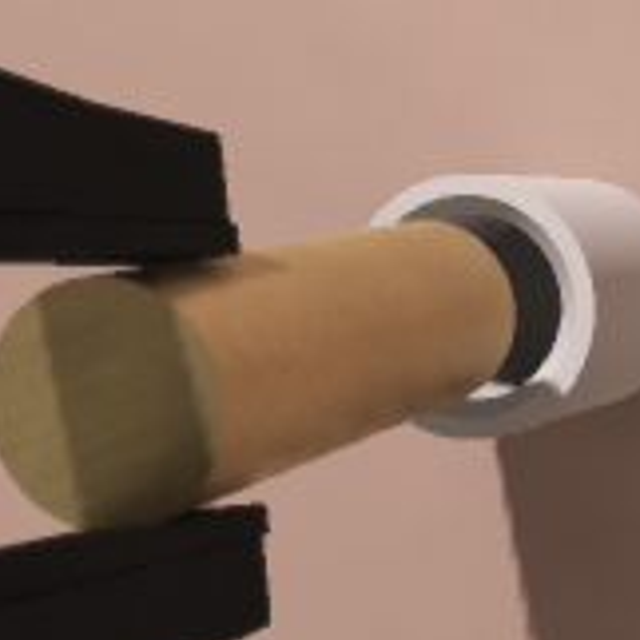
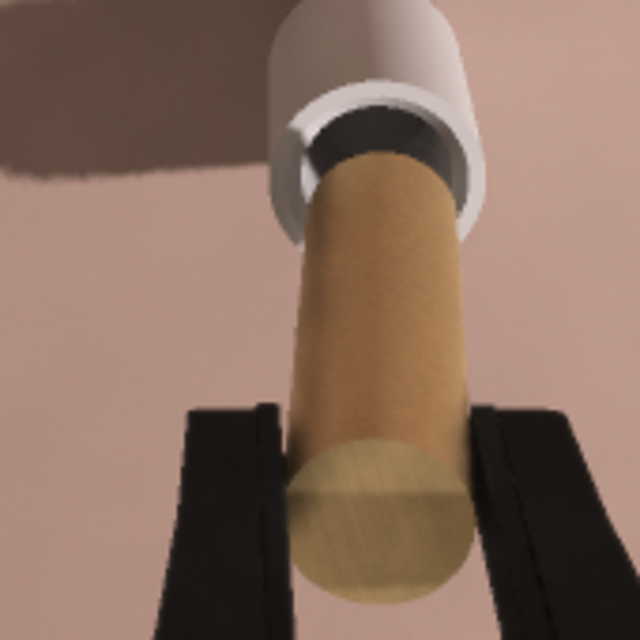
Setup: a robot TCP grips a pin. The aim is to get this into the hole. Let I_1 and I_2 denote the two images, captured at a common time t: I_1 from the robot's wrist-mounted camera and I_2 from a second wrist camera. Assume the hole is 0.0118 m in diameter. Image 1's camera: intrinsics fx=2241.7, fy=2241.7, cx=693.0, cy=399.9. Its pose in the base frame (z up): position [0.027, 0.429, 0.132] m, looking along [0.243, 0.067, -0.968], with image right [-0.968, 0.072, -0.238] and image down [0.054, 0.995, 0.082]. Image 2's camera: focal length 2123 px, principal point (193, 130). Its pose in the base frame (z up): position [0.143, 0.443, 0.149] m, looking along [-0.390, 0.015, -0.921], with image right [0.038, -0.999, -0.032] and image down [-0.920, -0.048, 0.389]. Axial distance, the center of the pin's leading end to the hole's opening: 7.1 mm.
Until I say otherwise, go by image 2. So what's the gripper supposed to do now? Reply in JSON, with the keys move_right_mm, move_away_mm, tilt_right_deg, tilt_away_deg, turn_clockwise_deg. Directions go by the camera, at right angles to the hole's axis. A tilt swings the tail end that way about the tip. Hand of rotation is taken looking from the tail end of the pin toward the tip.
{"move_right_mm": 0.0, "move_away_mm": 0.0, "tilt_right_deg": 3, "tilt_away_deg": 0, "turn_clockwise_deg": 0}
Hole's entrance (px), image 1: (466, 307)
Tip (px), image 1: (426, 312)
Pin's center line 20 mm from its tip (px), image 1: (292, 351)
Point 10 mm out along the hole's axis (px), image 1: (409, 314)
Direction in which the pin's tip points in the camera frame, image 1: [0.23, -0.14, 0.96]
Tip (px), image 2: (381, 220)
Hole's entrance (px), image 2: (377, 181)
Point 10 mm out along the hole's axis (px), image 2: (383, 238)
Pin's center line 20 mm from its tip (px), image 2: (379, 351)
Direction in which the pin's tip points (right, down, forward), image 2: [0.09, -0.39, 0.92]
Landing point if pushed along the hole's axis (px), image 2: (377, 181)
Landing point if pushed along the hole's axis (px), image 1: (466, 307)
